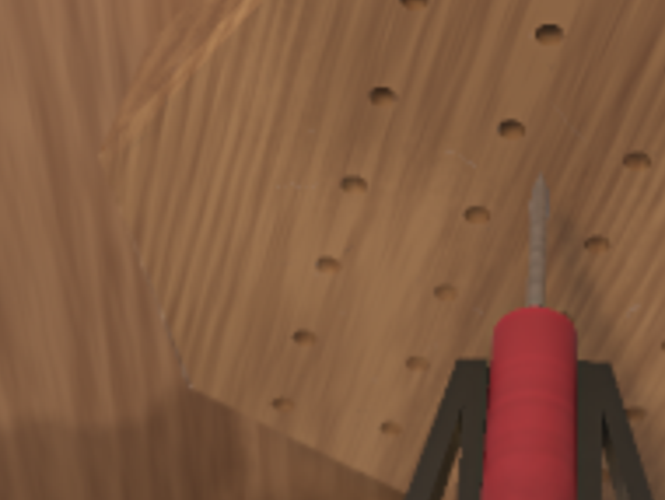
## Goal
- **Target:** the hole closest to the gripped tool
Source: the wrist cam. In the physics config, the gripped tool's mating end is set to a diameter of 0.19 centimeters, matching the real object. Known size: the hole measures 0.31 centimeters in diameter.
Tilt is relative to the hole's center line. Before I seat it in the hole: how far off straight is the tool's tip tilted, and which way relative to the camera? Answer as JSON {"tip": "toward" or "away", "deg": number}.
{"tip": "away", "deg": 6}
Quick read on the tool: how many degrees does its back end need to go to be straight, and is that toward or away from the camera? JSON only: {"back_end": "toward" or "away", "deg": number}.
{"back_end": "away", "deg": 6}
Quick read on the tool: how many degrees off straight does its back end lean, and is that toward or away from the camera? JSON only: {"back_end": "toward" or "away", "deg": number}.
{"back_end": "toward", "deg": 6}
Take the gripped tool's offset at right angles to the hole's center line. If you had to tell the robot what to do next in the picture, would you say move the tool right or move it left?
I'd say move it left.
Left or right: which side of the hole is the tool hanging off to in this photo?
right
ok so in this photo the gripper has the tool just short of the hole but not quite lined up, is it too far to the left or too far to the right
too far to the right
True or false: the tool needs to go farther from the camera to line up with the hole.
False
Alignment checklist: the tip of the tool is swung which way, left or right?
left
